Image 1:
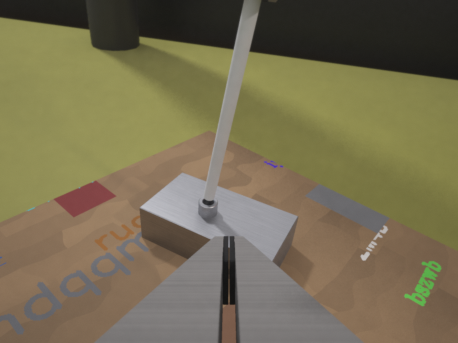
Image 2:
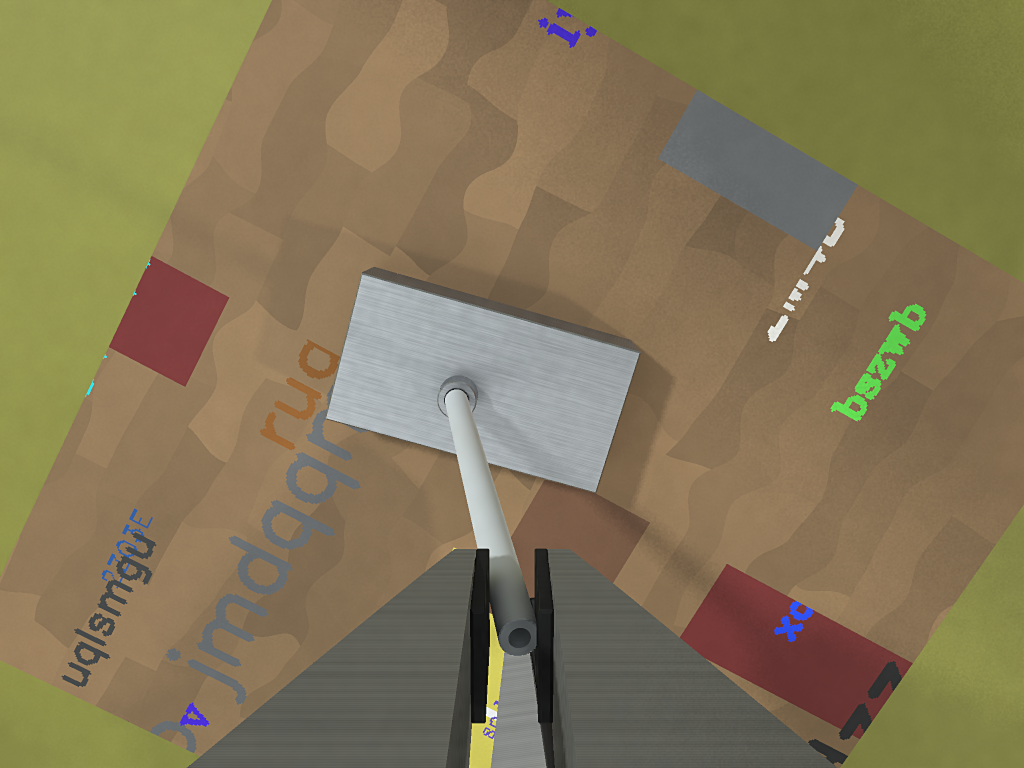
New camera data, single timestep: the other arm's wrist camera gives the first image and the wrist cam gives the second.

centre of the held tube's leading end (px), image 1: (208, 196)
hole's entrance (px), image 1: (208, 201)
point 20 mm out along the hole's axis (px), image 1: (210, 173)
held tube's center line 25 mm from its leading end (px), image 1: (216, 163)
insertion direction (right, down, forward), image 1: [-0.08, 0.83, 0.55]
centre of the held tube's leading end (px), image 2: (456, 400)
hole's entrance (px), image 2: (456, 400)
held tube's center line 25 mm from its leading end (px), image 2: (463, 429)
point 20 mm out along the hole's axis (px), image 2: (452, 416)
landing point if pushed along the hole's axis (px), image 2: (456, 398)
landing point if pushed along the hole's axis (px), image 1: (208, 200)
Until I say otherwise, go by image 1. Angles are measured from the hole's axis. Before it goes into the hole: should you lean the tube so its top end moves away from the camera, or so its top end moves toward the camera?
away
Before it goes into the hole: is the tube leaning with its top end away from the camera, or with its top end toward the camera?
toward
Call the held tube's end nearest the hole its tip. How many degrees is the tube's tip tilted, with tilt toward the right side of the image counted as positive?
-7°
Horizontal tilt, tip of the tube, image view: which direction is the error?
Left
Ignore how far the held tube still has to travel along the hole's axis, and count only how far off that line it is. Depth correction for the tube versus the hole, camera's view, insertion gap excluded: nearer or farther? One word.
nearer
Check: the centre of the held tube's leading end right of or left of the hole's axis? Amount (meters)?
0.0002 m right
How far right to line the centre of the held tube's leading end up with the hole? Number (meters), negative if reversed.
-0.0002
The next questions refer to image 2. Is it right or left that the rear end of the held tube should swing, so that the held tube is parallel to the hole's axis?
left
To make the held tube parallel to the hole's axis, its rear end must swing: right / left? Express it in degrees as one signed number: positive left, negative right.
+8
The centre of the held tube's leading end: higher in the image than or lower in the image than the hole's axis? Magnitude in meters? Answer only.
0.0006 m higher
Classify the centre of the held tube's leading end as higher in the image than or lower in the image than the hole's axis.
higher
